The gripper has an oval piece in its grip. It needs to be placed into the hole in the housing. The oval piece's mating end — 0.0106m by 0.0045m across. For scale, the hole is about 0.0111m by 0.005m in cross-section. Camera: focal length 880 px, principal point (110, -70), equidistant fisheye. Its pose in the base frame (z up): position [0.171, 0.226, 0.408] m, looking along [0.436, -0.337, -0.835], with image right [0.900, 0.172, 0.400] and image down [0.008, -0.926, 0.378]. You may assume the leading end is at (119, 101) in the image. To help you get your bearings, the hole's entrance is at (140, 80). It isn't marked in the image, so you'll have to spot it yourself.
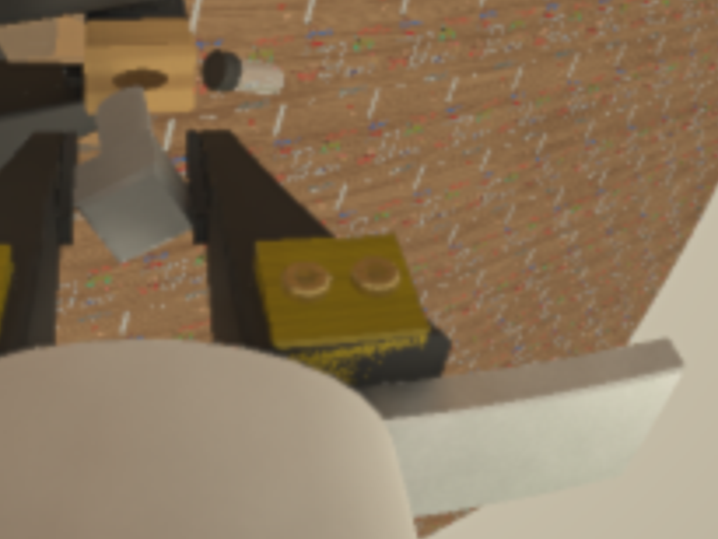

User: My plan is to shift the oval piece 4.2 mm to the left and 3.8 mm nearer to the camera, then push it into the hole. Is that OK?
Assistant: No. That move goes the wrong way. Swing the oval piece's back end 2.9 degrees to the left, pivoting on its leading end. Roll it 28.9 degrees clockwise, as seen from its back end. Move the oval piece 4.2 mm to the right and 3.8 mm nearer to the camera. Then push it straight in.

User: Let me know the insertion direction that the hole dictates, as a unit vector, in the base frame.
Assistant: [0.39, 0.00, -0.92]

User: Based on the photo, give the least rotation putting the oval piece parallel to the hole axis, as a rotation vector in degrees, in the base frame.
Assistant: [2, -2, 1]

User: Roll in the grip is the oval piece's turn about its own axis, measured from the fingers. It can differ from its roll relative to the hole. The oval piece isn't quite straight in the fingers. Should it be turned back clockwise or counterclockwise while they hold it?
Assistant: It should be turned back clockwise, 29.1 degrees.

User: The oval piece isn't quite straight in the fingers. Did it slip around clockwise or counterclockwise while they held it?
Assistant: It slipped around counterclockwise, 29.1 degrees.

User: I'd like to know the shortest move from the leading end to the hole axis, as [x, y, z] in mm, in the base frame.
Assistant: [2.9, 4.7, 1.2]

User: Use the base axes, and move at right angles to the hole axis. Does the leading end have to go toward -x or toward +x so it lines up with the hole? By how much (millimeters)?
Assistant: +x, 2.9 mm

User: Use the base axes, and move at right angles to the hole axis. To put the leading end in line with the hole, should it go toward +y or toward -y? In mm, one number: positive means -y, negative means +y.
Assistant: -4.7

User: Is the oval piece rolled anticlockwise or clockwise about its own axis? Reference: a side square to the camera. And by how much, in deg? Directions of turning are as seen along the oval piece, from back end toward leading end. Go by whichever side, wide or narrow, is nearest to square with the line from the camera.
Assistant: anticlockwise, 22.3 degrees

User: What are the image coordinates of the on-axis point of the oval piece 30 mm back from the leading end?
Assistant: (133, 190)

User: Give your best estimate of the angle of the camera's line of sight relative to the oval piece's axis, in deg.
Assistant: 29.7 degrees

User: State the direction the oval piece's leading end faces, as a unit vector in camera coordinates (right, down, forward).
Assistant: [-0.07, -0.31, 0.95]

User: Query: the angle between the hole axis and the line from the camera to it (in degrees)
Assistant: 30.1 degrees

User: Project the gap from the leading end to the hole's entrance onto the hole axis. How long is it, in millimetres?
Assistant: 1.3 mm

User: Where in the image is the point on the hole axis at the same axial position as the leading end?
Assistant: (140, 83)

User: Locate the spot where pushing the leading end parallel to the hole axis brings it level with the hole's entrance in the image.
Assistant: (119, 98)

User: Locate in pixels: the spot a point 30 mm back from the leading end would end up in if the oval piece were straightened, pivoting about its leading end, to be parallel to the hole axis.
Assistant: (124, 195)

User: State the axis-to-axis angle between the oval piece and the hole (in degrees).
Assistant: 3.4 degrees
